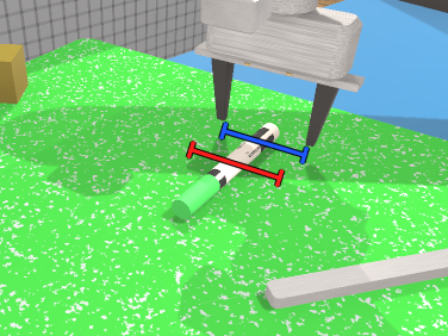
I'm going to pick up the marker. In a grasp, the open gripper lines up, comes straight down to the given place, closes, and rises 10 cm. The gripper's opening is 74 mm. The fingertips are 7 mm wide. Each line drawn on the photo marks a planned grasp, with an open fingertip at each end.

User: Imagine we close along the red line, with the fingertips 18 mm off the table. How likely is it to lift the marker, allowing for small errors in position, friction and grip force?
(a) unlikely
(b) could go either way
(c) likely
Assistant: a
